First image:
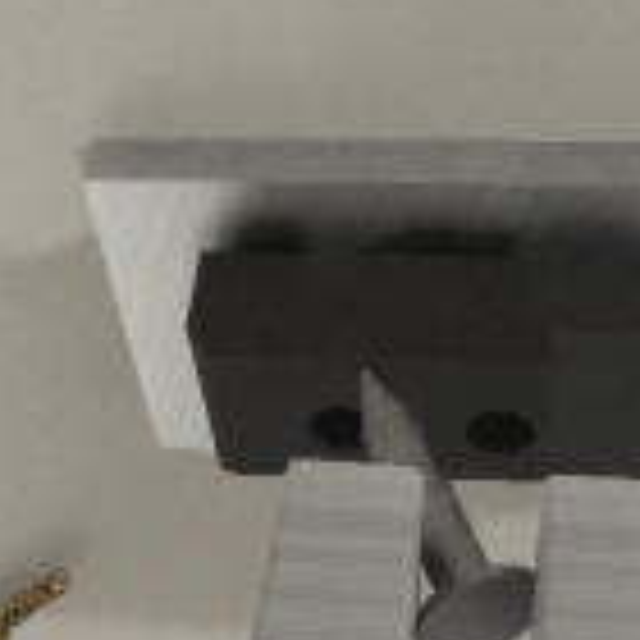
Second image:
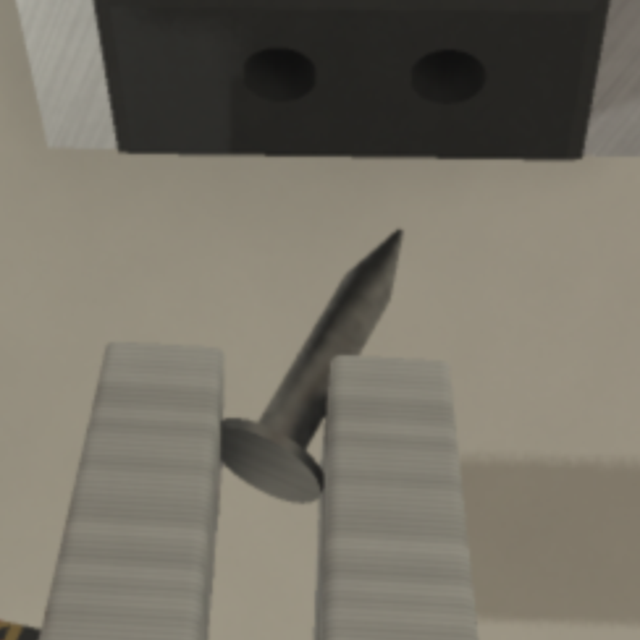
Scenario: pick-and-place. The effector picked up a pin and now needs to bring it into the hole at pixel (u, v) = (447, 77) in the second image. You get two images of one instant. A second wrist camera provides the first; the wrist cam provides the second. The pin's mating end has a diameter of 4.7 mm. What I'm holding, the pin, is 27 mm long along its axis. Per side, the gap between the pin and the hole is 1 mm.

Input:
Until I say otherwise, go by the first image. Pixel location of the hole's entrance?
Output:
[342, 429]
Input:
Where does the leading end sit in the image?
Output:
[363, 372]
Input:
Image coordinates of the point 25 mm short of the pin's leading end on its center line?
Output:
[473, 601]
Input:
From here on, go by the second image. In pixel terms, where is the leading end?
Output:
[400, 231]
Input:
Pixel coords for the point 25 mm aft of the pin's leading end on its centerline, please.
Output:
[274, 449]
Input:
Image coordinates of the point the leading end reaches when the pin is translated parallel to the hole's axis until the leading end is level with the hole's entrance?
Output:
[400, 190]
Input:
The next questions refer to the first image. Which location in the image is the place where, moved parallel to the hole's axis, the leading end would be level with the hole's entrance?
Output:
[368, 326]
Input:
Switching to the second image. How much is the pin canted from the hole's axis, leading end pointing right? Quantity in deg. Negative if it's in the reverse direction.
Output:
24.8
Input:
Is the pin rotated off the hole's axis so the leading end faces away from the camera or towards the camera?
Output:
towards
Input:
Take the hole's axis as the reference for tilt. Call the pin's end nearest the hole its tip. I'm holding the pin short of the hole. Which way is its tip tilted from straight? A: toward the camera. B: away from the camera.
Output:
A
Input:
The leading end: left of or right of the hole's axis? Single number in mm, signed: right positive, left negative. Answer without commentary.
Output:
-4.4
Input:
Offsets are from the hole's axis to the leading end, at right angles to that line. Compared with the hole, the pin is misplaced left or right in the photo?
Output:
Left
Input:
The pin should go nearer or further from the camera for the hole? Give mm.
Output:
Nearer, 14.8 mm.
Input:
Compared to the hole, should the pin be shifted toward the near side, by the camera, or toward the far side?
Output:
Toward the near side, 14.8 mm.
